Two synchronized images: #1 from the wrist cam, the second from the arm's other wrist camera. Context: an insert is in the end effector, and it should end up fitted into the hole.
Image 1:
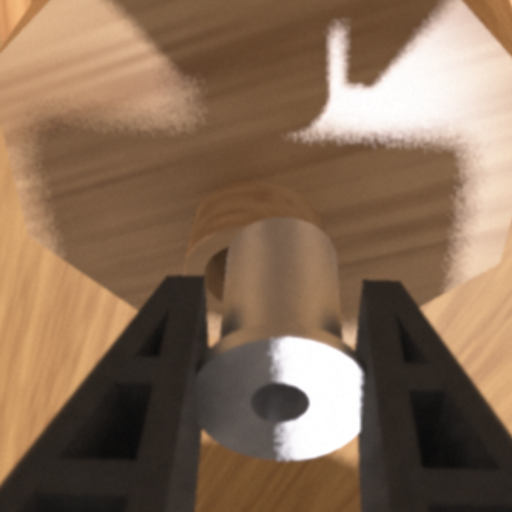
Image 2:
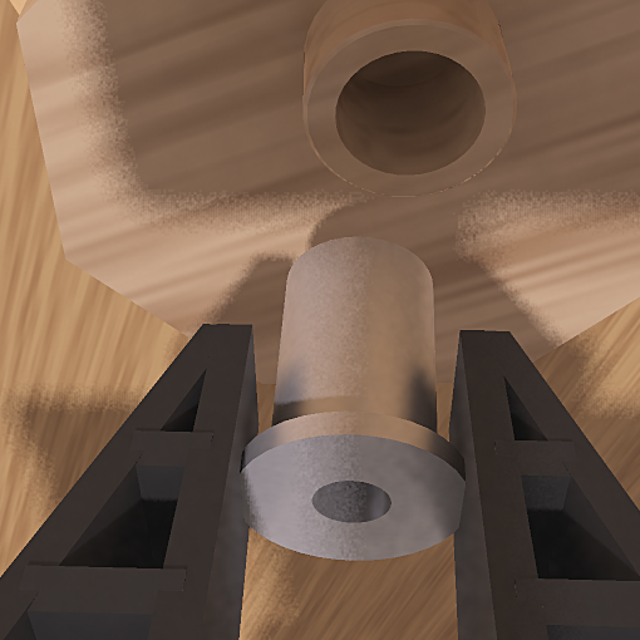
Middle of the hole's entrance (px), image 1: [251, 279]
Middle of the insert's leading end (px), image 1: [281, 260]
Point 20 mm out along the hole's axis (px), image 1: [237, 394]
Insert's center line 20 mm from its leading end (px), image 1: [280, 385]
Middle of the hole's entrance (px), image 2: [410, 115]
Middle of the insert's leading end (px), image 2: [359, 288]
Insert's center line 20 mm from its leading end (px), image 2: [352, 476]
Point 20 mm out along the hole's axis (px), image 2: [427, 262]
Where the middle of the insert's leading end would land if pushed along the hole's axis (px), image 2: [357, 223]
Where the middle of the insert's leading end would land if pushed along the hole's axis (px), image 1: [286, 212]

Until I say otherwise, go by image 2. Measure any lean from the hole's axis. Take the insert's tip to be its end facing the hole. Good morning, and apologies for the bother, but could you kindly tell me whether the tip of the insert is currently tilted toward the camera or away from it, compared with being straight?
Toward

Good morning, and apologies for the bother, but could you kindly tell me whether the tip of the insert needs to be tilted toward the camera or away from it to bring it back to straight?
Away

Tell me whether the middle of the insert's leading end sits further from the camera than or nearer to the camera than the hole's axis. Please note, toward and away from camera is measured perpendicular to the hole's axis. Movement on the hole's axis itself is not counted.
Further

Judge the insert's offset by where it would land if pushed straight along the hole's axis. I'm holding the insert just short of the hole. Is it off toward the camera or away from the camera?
It's off away from the camera.

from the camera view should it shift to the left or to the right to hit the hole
to the right

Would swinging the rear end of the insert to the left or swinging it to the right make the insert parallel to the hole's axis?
Right

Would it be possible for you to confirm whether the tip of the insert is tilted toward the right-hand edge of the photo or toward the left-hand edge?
It is tilted toward the right-hand edge.
